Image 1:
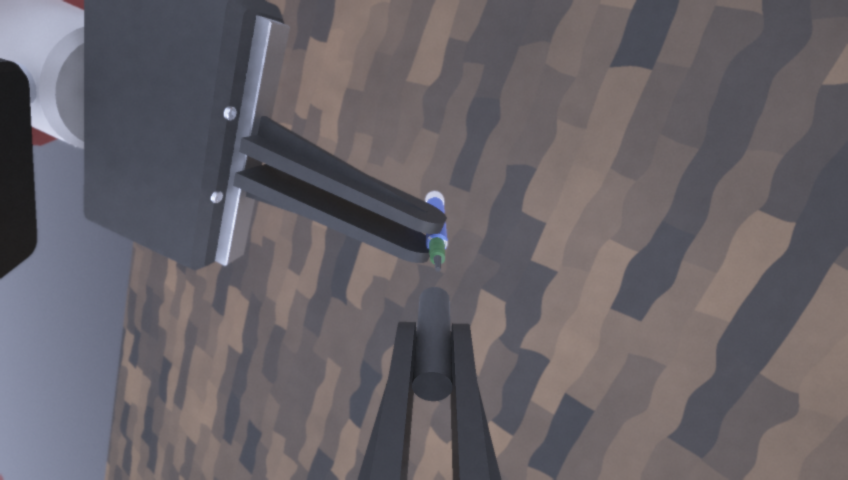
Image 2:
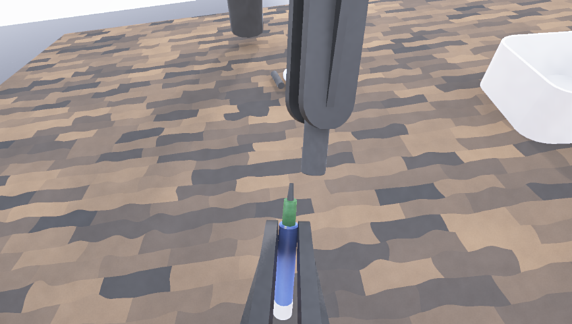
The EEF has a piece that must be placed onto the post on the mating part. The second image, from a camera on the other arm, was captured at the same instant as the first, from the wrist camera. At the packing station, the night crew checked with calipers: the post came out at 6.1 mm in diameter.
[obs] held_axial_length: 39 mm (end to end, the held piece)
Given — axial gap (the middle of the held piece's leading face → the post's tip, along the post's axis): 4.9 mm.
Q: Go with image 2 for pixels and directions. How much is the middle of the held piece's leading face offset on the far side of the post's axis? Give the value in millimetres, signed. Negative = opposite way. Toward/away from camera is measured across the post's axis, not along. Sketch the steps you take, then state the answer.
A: Image 2: leading end at (313, 172), post at (291, 183)
Image 1: leading end at (434, 299), post at (438, 269)
Let g be the gap along the axis, d the offset away from image 2's camera, and s the offset to the right in image 2
s ≈ 8.7 mm
In image 2 it looks 5.3 mm out along the axis: 0.96 g + 0.29 d - 0.01 s = 5.3
In image 1 it looks -1.8 mm across the axis (right is positive): 0.88 d - 0.47 s = -1.8
Solving: g = 4.8 mm, d = 2.6 mm
Answer: 2.6
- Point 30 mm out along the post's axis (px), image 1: (441, 327)
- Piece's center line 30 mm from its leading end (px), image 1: (432, 362)
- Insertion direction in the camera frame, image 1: [0.00, -0.47, 0.88]
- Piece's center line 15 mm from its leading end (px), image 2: (316, 137)
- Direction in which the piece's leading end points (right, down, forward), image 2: [-0.06, 0.97, 0.25]
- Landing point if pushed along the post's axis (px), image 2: (312, 183)
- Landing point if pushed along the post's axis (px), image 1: (434, 290)
